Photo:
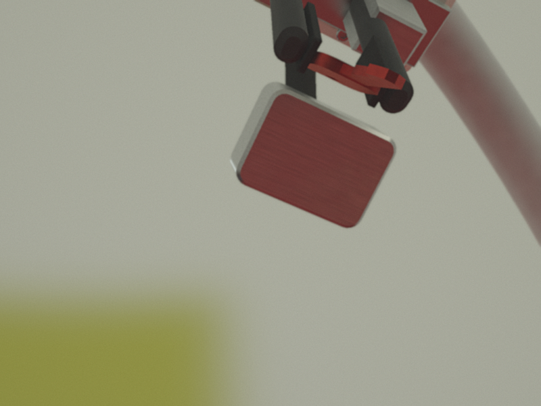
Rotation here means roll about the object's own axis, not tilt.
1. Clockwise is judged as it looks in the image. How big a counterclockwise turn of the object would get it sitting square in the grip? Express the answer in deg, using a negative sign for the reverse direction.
0

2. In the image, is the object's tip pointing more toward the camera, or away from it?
toward
